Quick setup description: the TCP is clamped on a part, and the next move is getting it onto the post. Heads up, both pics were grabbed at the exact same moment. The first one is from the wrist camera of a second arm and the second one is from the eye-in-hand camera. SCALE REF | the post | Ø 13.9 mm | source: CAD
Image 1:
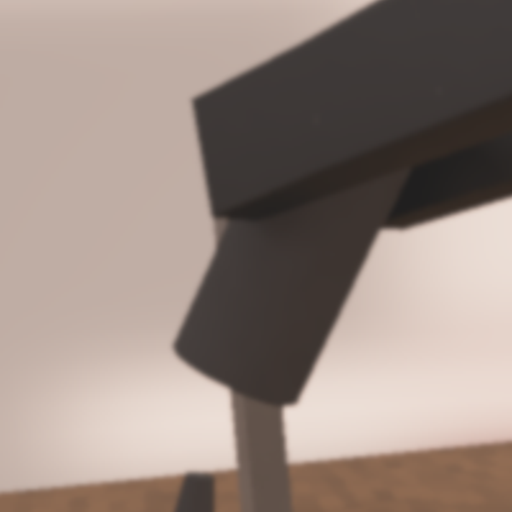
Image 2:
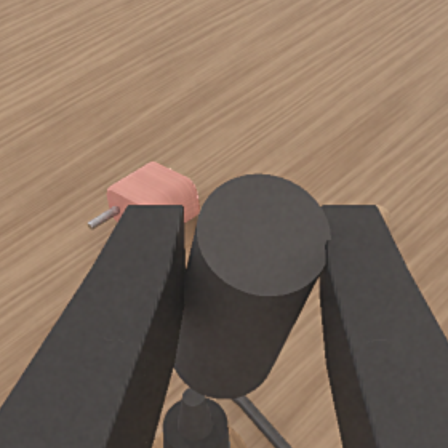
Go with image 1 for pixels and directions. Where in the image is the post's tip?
(200, 475)

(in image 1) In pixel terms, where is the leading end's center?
(235, 375)

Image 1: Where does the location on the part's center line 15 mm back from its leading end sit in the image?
(280, 278)

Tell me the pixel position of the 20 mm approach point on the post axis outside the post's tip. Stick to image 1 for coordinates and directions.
(219, 332)

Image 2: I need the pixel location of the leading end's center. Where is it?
(222, 347)

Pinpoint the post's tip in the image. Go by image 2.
(193, 396)

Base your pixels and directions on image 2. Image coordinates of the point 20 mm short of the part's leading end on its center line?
(238, 303)

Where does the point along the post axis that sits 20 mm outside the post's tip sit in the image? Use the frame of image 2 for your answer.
(189, 332)

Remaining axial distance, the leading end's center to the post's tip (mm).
13.6 mm

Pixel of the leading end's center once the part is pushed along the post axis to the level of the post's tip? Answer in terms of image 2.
(223, 389)

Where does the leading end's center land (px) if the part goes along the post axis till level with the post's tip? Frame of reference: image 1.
(222, 469)

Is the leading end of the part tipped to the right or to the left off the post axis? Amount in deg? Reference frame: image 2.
7.7° left

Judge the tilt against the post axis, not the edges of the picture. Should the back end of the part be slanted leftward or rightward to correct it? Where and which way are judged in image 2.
It should be slanted leftward.

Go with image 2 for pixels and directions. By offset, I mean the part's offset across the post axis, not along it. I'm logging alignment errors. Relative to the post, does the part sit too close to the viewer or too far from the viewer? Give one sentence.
It sits too far from the viewer.

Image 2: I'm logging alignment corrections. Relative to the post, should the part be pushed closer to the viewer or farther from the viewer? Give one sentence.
It should be pushed closer to the viewer.

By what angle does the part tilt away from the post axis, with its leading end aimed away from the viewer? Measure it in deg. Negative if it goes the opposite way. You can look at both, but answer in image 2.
15.0

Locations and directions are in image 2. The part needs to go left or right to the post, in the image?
Left

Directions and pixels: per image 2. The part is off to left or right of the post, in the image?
Right

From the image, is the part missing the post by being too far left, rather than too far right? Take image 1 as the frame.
No

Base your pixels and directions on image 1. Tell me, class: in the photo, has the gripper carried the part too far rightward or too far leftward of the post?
It has carried it too far rightward.

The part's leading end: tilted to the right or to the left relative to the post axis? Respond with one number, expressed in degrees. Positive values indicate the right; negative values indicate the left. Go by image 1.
-16.3

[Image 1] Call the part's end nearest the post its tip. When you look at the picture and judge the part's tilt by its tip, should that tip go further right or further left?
The tip should go further right.
